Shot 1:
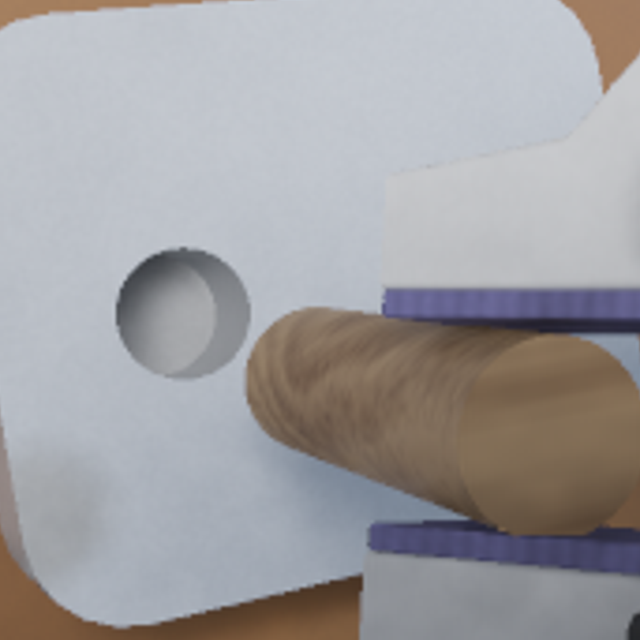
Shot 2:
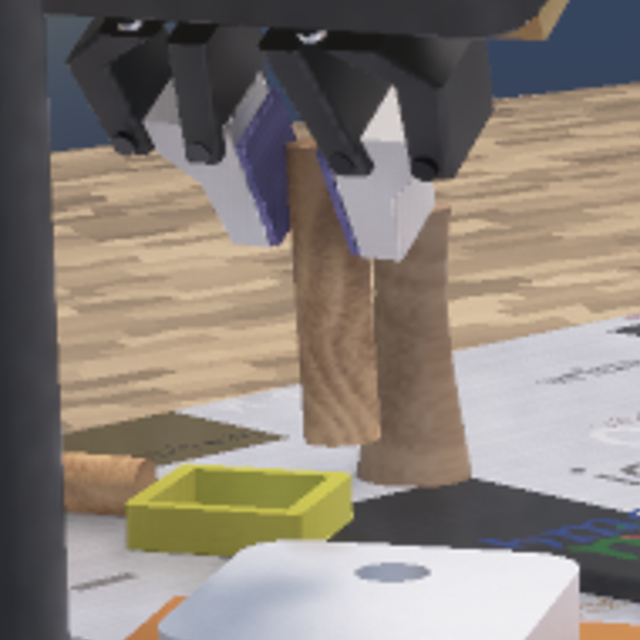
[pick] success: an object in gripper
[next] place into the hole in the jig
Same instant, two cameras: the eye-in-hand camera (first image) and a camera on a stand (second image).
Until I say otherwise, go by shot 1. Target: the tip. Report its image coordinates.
(317, 379)

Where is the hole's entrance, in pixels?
(184, 313)

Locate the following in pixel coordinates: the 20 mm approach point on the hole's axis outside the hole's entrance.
(232, 311)

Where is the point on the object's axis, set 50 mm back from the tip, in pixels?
(537, 434)

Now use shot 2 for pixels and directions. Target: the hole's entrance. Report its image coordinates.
(392, 572)

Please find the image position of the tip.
(342, 439)

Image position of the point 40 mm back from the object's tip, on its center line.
(328, 214)

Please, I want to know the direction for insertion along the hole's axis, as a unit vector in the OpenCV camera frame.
[0.06, 0.98, 0.20]

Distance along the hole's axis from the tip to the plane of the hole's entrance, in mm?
25 mm

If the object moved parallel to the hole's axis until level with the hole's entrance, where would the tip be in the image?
(345, 577)

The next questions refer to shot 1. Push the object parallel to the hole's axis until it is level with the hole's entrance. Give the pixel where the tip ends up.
(247, 373)

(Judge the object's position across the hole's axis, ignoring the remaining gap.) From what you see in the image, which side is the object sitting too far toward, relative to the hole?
The right

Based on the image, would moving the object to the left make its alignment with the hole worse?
No

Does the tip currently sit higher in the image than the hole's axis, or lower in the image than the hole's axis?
lower

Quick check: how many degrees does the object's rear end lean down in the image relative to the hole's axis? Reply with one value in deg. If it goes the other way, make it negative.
3
